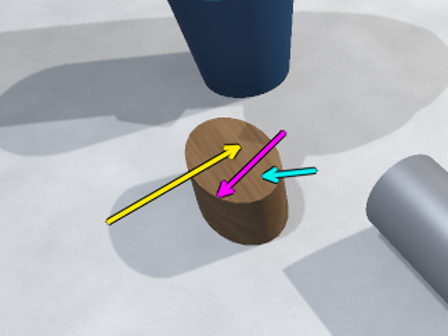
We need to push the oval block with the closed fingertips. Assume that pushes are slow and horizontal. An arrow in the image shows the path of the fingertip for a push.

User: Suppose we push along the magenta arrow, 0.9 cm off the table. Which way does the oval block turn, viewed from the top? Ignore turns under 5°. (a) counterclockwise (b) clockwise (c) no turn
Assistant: a
